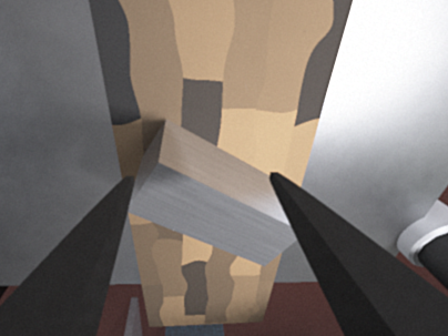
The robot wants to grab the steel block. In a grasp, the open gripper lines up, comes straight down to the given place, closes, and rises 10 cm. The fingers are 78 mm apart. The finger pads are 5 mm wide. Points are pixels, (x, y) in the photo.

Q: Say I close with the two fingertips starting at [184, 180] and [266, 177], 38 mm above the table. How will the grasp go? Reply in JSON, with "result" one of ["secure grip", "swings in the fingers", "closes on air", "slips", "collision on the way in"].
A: {"result": "collision on the way in"}
